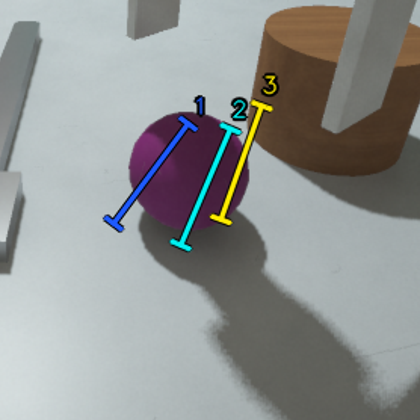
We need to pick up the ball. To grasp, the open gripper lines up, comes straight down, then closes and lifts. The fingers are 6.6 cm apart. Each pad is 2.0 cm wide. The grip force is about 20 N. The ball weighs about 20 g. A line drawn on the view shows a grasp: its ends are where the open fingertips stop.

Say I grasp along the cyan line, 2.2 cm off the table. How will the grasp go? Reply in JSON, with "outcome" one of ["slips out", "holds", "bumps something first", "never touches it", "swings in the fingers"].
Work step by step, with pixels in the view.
Open fingertips: (180, 245) and (230, 128)
Way in: clear.
The fingers overlap it by 1.7 cm from their tips.
Width at the pads: 3.8 cm
Once gripped, the pads press on it about 10° from head-on.
Weight: about 20 g
Center of mass: (187, 170), 0.8 cm horizontally from the middle of where it's gripped
The pads can hold that.
Answer: {"outcome": "holds"}
